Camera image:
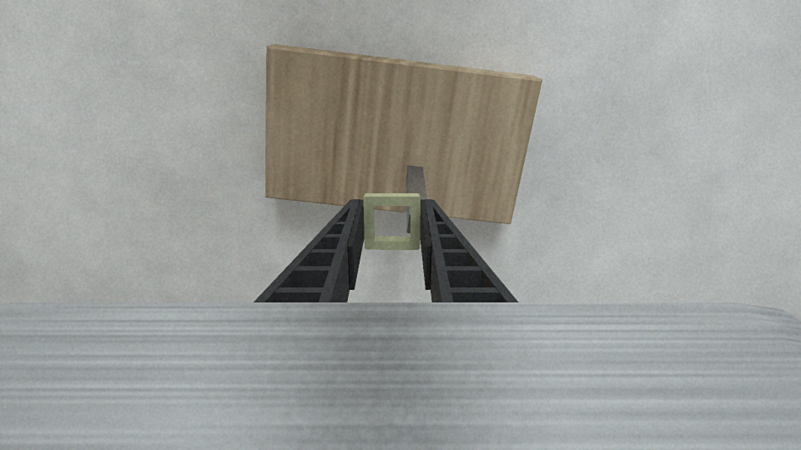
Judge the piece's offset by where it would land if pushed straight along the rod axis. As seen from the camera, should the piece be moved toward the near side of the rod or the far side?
far

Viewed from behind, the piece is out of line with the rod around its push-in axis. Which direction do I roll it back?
Clockwise

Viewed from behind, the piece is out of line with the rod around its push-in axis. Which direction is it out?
Counterclockwise

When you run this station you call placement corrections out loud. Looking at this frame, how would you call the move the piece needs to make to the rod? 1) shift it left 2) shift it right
2

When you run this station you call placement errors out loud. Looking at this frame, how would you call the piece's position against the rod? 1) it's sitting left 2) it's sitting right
1
